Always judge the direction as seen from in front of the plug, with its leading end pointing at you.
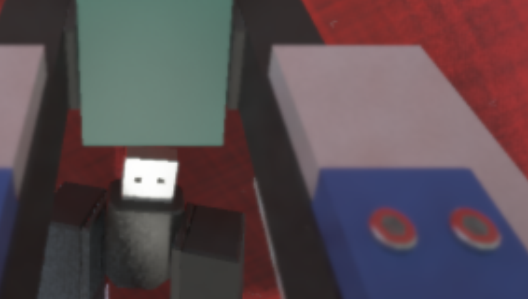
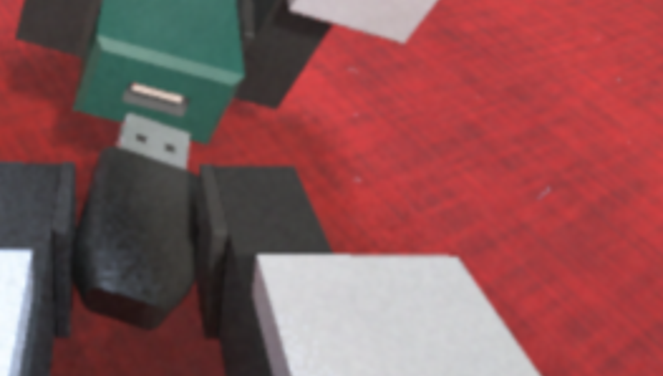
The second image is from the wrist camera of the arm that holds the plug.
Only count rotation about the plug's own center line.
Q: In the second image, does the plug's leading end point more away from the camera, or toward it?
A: away
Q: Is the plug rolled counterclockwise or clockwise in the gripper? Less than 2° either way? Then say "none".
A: counterclockwise
